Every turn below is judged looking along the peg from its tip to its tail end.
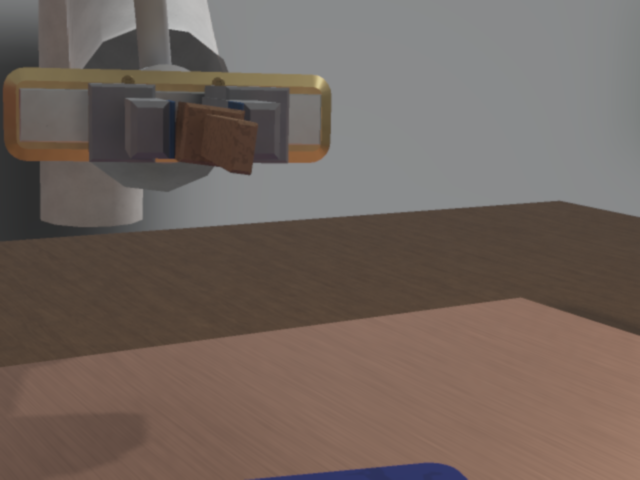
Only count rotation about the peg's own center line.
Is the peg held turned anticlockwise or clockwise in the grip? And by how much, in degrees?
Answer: clockwise, 7°
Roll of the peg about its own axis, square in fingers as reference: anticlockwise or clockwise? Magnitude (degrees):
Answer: clockwise, 7°
